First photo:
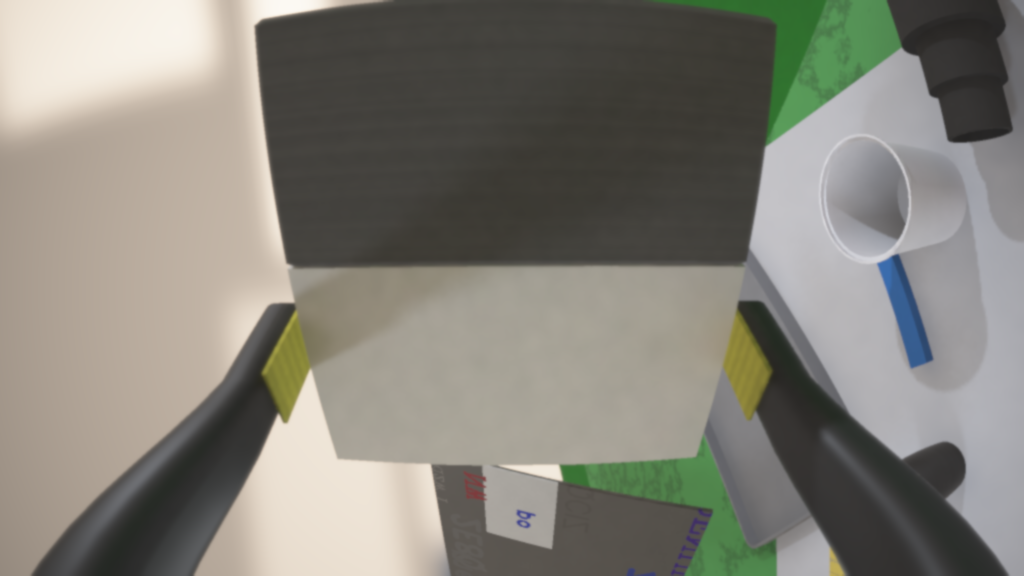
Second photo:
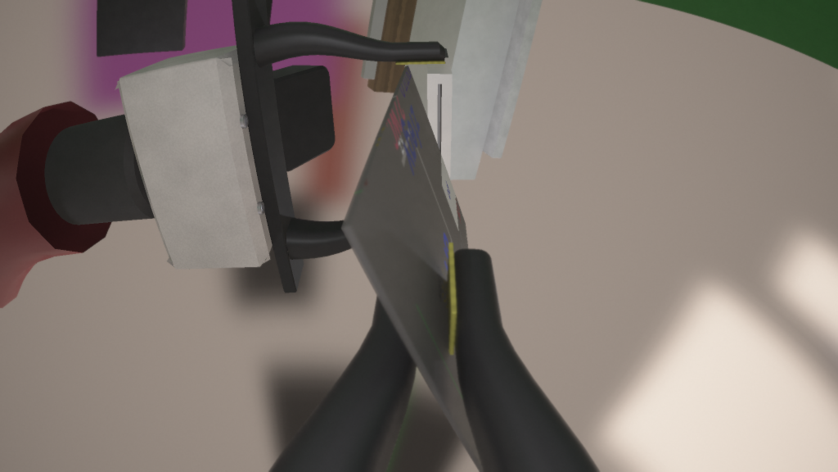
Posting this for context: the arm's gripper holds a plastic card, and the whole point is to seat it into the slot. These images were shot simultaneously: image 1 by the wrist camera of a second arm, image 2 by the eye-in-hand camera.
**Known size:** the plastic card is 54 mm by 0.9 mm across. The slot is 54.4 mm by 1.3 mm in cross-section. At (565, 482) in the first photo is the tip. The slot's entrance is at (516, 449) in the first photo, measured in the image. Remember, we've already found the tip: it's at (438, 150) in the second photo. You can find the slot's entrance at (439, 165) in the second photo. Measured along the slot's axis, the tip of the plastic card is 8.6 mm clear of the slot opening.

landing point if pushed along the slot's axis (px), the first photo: (569, 450)
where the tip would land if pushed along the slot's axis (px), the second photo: (438, 140)
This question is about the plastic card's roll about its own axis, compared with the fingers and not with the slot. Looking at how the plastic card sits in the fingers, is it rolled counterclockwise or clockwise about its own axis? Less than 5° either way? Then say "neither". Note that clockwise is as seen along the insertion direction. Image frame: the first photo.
counterclockwise
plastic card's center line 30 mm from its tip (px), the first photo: (556, 567)
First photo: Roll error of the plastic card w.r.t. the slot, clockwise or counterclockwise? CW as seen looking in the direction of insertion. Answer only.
counterclockwise
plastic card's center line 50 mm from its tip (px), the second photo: (439, 243)
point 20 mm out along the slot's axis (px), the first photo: (516, 518)
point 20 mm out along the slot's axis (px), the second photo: (439, 193)
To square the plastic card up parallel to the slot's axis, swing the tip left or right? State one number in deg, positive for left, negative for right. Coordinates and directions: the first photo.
0
